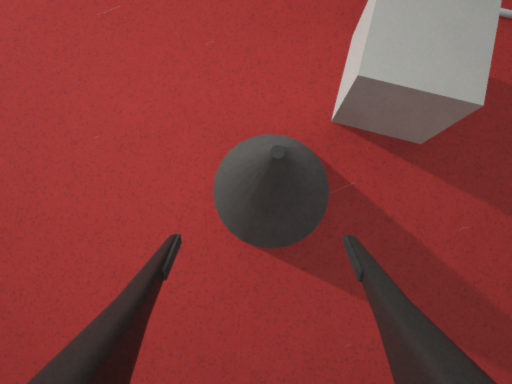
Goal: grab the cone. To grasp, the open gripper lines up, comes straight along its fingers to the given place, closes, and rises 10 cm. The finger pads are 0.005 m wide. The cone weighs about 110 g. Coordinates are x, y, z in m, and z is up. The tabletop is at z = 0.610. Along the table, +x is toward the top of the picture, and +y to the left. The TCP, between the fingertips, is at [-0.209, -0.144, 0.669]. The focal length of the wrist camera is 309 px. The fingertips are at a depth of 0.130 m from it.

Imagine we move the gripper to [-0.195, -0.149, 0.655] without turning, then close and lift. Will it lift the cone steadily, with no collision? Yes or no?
No

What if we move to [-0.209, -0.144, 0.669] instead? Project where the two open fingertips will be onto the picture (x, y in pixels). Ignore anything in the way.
[181, 237] and [343, 238]

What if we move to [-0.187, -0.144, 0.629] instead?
[201, 200] and [322, 200]

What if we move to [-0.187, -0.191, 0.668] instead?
[291, 187] and [450, 187]
